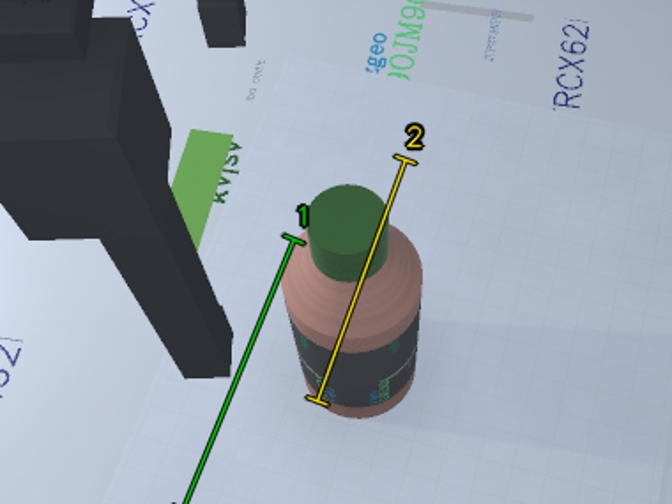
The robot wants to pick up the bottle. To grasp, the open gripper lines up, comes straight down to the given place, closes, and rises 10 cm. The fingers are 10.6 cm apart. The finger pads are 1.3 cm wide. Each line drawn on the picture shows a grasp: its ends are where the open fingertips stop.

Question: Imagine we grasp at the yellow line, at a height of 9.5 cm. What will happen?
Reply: It's held firmly, and lifts cleanly.
